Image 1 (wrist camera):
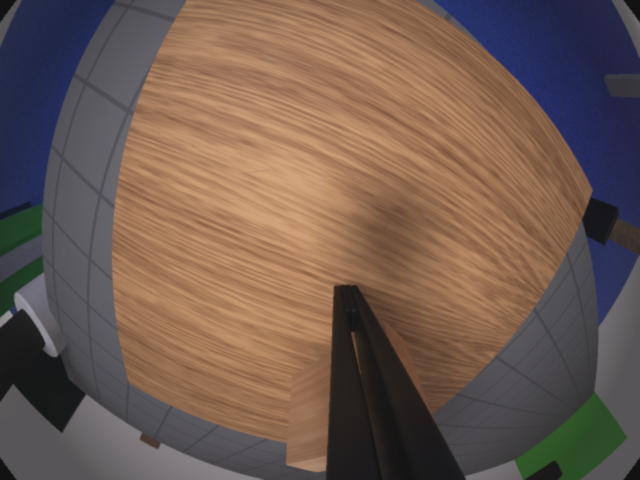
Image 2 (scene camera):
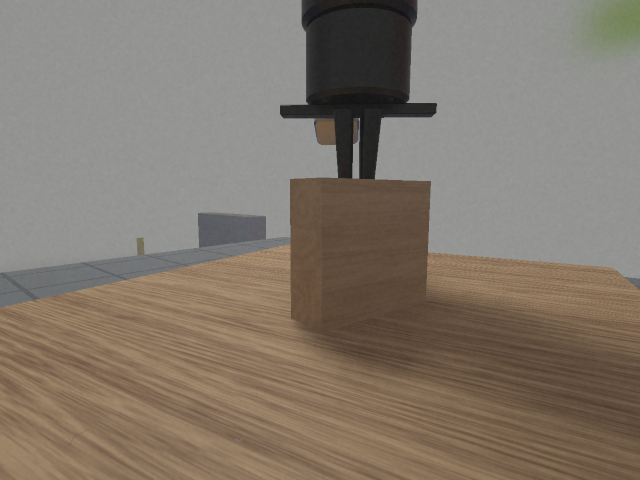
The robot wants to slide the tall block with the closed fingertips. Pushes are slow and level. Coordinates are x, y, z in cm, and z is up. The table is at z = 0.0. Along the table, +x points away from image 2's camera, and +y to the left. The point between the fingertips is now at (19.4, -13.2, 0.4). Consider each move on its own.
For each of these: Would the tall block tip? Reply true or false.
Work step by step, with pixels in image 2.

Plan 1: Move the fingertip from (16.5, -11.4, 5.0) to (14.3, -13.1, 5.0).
Center of mass: (364, 246)
Path: (325, 204) to (364, 206)
The push is 5.0 cm up, and the edge of the base is 1.1 cm past the center of mass.
Tipping takes table friction over about 0.2, and most tables have more.
Answer: true

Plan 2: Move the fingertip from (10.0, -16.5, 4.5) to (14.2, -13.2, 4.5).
Center of mass: (364, 246)
Path: (473, 225) to (366, 216)
The push is 4.5 cm up, and the edge of the base is 1.1 cm past the center of mass.
Tipping takes table friction over about 0.2, and most tables have more.
Answer: true

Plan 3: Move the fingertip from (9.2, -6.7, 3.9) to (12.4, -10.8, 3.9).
Center of mass: (364, 246)
Path: (189, 244) to (313, 233)
The push is 3.9 cm up, and the edge of the base is 3.5 cm past the center of mass.
Tipping takes table friction over about 0.9, and most tables have less.
Answer: false

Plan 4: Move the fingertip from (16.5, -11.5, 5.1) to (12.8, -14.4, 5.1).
Center of mass: (364, 246)
Path: (327, 202) to (396, 204)
The push is 5.1 cm up, and the edge of the base is 1.1 cm past the center of mass.
Tipping takes table friction over about 0.2, and most tables have more.
Answer: true

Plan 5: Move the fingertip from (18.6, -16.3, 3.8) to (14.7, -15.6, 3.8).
Center of mass: (364, 246)
Path: (408, 224) to (414, 232)
The push is 3.8 cm up, and the edge of the base is 3.6 cm past the center of mass.
Tipping takes table friction over about 0.9, and most tables have less.
Answer: false
